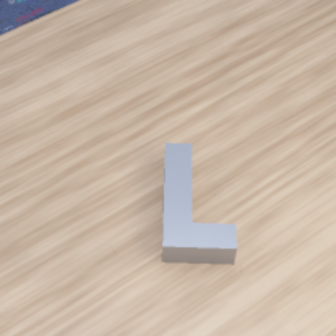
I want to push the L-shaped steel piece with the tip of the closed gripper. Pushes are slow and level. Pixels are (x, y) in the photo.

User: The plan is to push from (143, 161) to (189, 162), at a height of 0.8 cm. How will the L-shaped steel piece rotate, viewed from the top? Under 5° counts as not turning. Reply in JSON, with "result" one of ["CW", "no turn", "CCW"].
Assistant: {"result": "CW"}
